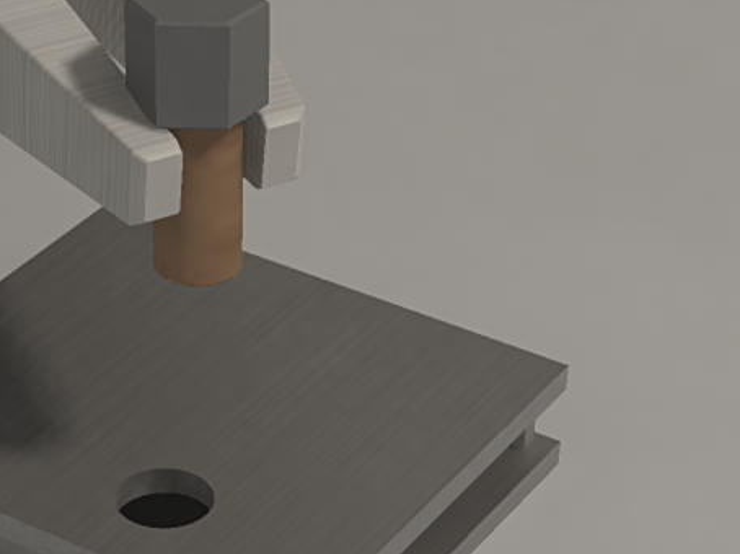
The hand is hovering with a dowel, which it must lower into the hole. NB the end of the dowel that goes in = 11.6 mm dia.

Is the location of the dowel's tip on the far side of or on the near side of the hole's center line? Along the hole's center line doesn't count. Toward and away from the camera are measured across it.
Far side
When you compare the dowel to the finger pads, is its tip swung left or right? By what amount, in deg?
2° left
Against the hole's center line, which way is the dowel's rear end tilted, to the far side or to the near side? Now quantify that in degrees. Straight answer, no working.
4° to the far side
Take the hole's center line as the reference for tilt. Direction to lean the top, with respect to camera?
Toward the camera.
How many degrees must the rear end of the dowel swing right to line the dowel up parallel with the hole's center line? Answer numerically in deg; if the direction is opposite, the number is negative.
0
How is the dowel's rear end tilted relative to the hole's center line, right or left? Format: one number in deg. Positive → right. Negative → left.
0
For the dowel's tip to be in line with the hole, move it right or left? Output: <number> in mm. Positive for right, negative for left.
-5
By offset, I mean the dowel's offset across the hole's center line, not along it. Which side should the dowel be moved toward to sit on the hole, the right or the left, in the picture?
left
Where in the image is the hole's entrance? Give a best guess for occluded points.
(164,498)
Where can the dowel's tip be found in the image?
(197,268)
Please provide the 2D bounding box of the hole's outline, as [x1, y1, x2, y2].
[113, 468, 214, 528]
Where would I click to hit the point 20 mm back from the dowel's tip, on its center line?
(197,126)
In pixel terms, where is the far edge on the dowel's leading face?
(197,250)
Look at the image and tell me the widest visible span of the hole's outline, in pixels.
101
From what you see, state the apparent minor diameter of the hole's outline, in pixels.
60
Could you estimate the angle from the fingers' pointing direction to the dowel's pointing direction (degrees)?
80
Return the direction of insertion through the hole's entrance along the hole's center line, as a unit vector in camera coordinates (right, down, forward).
[0.00, 0.79, 0.62]
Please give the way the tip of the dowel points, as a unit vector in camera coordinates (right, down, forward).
[0.00, 0.83, 0.55]
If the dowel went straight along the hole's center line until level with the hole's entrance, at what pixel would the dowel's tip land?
(197,467)
